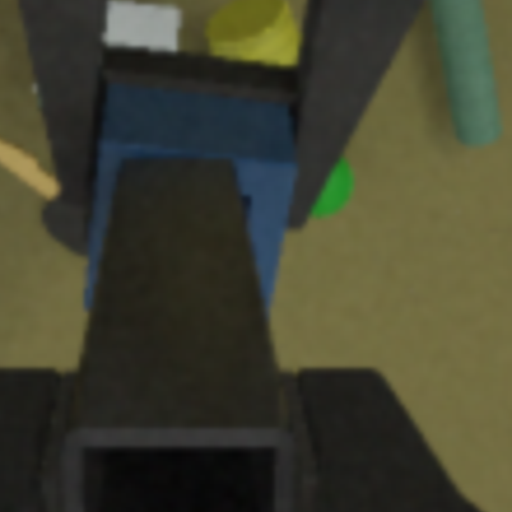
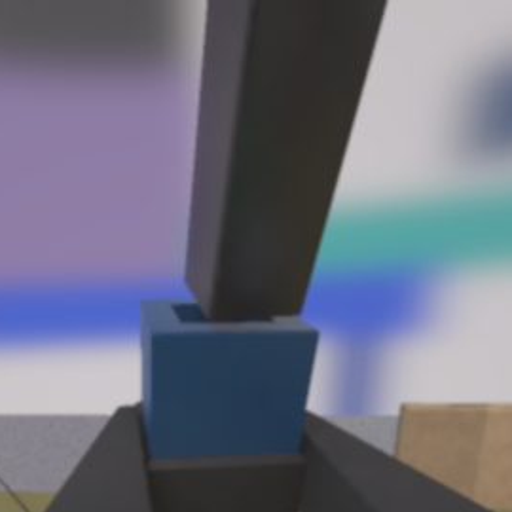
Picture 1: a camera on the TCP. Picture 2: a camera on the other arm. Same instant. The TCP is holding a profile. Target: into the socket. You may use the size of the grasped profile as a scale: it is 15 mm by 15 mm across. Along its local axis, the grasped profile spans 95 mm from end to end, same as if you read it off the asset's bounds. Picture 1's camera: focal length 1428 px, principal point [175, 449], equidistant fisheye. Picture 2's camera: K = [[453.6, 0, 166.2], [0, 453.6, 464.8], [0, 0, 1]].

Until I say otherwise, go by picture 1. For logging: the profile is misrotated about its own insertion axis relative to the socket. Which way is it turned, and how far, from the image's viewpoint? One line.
counterclockwise 7.2 degrees

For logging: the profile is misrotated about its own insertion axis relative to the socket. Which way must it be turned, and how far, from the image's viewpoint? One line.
clockwise 7.2 degrees

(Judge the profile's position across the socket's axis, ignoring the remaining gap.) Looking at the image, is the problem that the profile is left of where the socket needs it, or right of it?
It's left of it.

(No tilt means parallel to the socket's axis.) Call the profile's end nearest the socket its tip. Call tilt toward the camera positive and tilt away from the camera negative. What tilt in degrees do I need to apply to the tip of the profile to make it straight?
+13.8°

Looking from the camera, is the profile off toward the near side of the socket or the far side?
Near side

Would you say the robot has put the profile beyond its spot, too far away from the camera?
No

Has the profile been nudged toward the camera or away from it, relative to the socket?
Toward it
